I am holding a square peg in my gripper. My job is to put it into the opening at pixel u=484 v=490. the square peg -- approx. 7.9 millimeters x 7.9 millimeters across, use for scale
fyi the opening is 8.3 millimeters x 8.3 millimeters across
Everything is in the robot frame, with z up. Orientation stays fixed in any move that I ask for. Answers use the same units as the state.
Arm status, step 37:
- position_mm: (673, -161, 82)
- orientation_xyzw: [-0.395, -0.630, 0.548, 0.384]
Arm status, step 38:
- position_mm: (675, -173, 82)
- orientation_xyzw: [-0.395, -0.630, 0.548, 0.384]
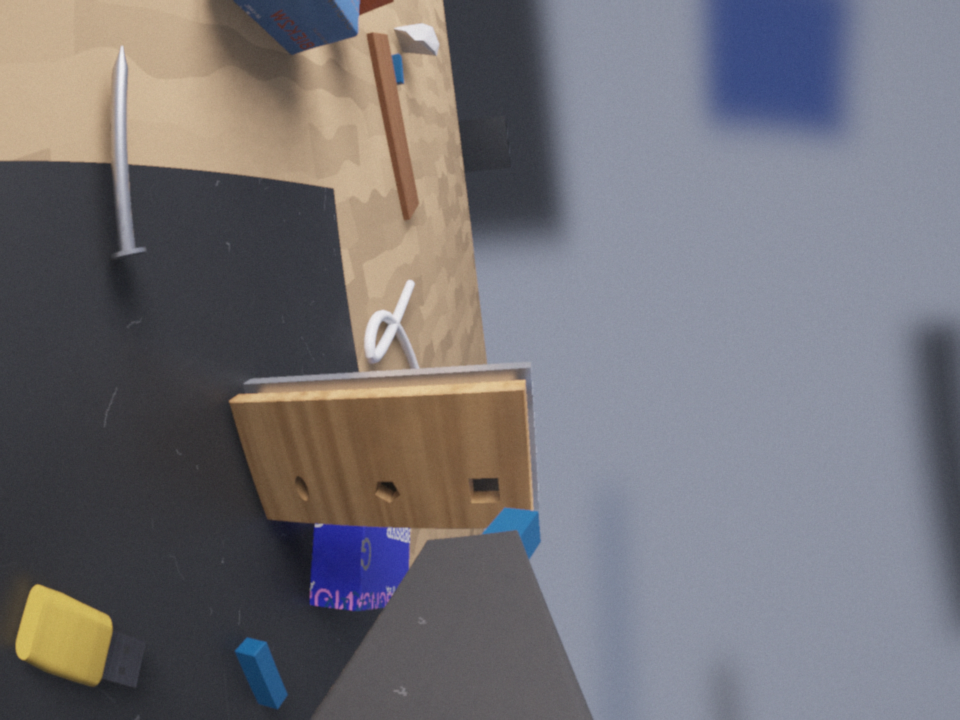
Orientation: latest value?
[-0.395, -0.630, 0.548, 0.384]

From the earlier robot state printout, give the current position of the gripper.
(675, -173, 82)

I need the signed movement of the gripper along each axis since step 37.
(2, -12, 0)
